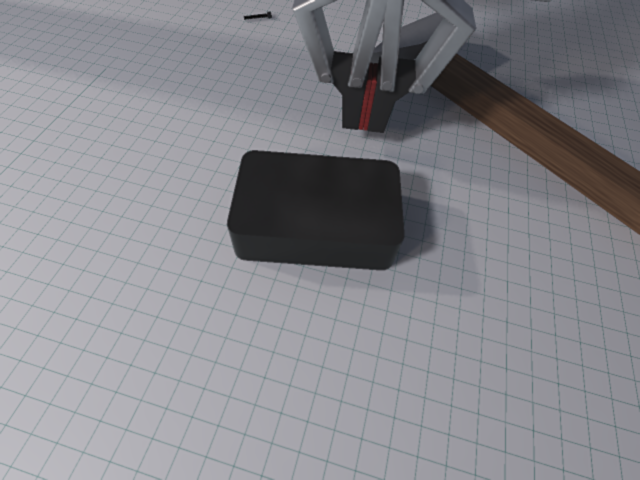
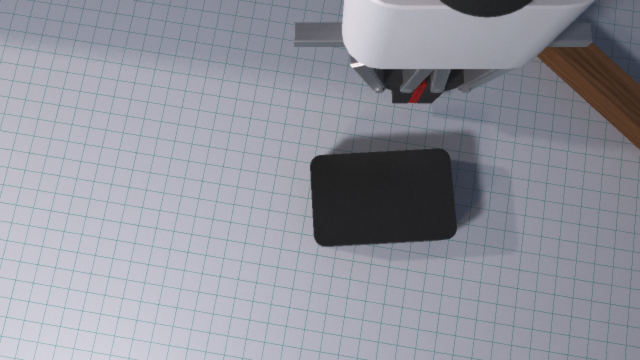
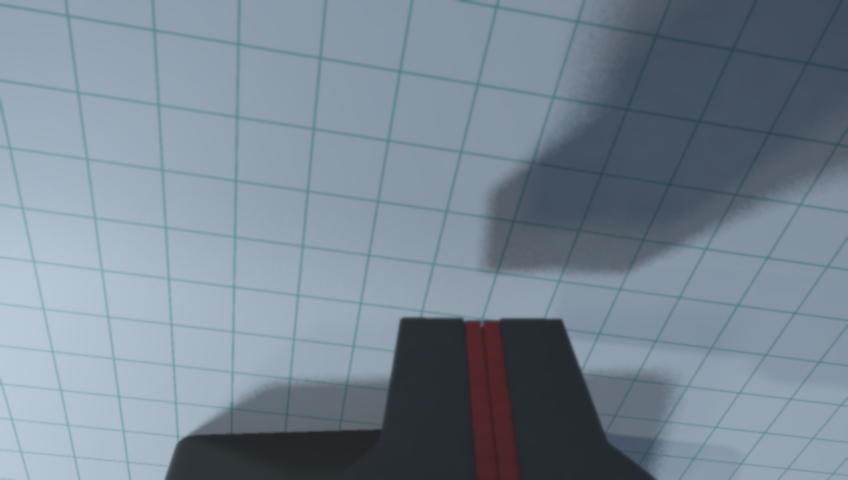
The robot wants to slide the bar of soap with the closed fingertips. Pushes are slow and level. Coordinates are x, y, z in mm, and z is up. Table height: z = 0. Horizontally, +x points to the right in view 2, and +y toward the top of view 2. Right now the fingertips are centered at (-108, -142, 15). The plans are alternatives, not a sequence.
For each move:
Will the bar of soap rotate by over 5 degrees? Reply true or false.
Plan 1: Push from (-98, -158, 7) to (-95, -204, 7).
true
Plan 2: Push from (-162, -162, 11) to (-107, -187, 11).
true
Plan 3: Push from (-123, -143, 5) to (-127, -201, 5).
false
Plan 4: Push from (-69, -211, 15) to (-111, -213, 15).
true
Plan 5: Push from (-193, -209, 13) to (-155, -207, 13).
false
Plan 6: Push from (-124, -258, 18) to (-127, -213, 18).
false
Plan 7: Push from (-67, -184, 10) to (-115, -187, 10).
true
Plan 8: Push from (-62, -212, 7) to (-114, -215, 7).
true
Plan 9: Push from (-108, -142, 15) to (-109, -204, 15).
true
